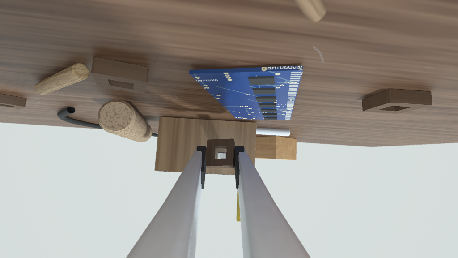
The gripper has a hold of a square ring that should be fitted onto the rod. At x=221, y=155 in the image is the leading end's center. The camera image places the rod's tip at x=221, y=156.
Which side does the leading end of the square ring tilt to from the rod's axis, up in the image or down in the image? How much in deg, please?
Can't tell exactly from this view: somewhere between 14° down and 42° down. A closer look or another angle would help.
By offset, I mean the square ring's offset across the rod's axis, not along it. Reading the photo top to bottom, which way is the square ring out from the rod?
Toward the top
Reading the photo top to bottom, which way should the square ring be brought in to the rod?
Toward the bottom
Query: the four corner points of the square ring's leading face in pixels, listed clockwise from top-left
x=209, y=143, x=235, y=142, x=234, y=168, x=207, y=168
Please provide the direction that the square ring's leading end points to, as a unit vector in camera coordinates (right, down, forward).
[0.16, 0.44, 0.88]
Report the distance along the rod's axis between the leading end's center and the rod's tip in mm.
Can't tell exactly from nearly end-on: roughly 0 to 18 mm. A look from the side would settle it.
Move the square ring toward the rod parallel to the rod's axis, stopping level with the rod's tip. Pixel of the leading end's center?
x=221, y=155
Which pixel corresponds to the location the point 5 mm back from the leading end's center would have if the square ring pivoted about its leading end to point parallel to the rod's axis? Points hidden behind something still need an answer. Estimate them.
x=221, y=155
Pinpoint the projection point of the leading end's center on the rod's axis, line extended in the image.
x=221, y=156
